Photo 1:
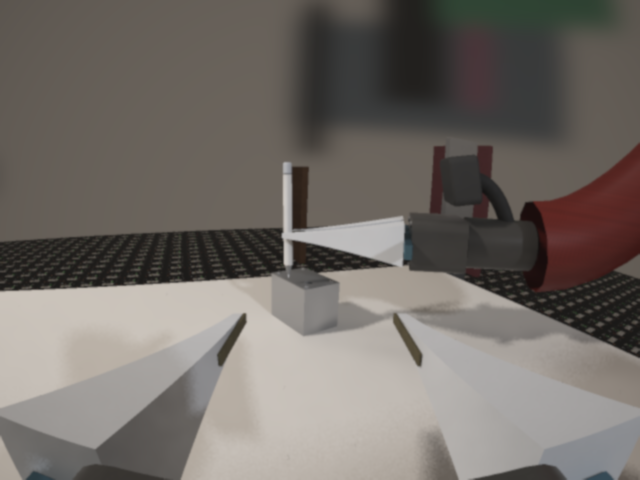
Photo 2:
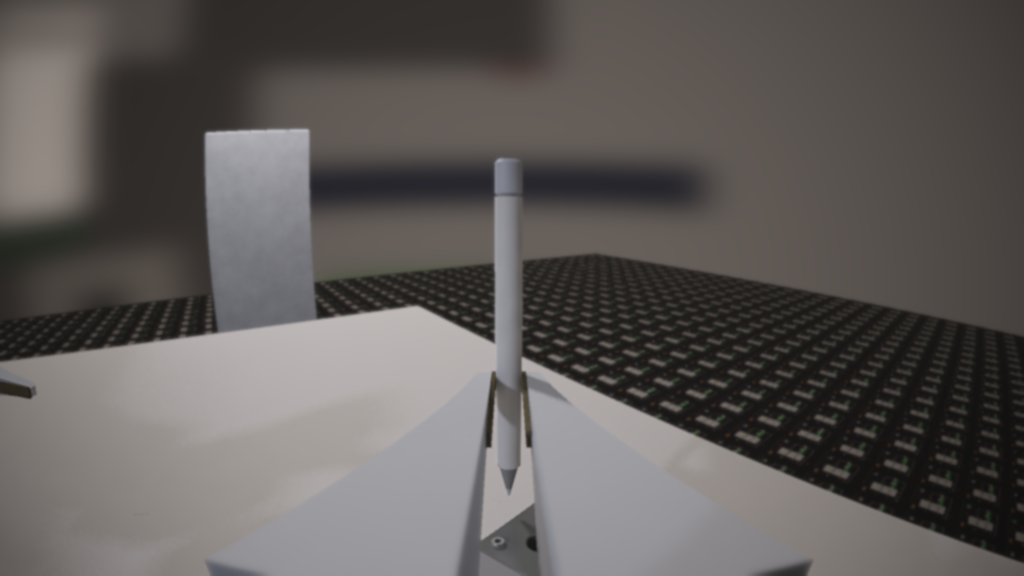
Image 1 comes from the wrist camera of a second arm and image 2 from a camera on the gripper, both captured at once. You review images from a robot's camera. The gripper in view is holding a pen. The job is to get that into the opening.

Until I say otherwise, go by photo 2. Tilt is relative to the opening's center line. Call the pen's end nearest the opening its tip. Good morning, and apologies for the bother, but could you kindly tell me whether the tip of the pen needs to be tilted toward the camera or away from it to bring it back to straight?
Away
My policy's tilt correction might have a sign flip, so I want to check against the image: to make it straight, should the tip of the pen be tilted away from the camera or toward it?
The tip should be tilted away from the camera.
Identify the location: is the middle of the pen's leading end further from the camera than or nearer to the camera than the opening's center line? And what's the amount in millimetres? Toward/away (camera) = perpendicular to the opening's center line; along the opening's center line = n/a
16.6 mm further
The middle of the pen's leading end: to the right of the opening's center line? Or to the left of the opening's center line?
Left
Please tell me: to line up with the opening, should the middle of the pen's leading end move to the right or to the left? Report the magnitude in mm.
10.0 mm right
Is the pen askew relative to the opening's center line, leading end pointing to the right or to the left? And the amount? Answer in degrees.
0°
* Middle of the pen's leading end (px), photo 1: (288, 277)
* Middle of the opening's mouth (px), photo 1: (308, 282)
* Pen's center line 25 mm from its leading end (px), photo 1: (288, 250)
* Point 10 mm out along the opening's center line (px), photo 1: (309, 272)
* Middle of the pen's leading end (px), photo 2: (508, 495)
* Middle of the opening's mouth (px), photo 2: (540, 542)
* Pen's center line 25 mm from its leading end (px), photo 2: (508, 427)
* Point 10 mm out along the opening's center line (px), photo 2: (541, 517)
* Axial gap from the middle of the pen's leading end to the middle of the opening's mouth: 6.0 mm
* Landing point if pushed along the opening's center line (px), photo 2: (508, 509)
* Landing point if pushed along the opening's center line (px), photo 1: (288, 283)
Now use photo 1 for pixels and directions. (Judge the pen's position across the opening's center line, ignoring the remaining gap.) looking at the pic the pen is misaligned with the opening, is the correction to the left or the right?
to the right
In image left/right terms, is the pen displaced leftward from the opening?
Yes
